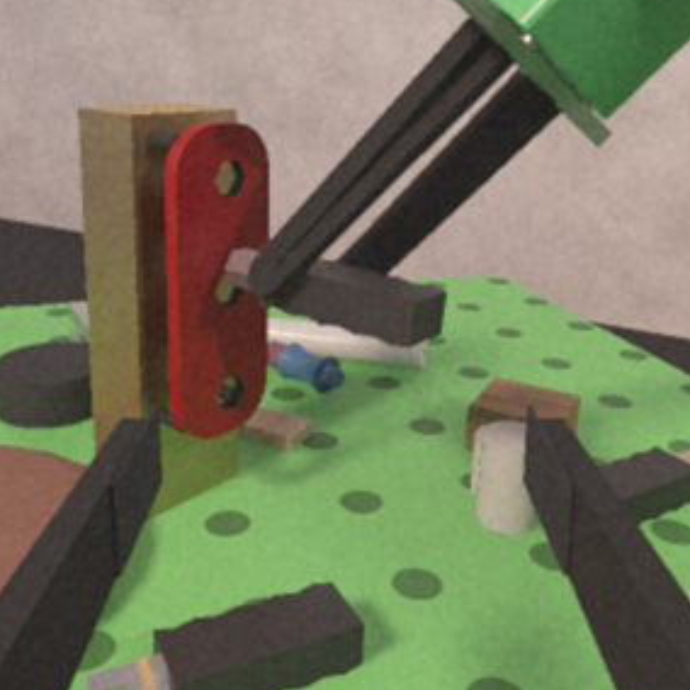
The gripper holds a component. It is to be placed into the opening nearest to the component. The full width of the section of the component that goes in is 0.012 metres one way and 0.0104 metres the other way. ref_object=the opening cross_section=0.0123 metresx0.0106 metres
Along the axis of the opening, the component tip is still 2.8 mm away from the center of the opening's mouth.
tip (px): [237, 266]
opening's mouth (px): [231, 289]
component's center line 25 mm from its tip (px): [303, 284]
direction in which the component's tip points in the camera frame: [-0.83, -0.21, 0.52]
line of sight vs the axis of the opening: 45 deg

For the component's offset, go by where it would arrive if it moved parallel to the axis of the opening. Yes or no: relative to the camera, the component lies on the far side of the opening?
No

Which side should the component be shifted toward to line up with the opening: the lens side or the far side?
the far side

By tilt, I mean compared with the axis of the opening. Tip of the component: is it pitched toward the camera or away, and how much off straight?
Toward, 7°

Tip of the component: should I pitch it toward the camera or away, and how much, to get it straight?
Away, 7°
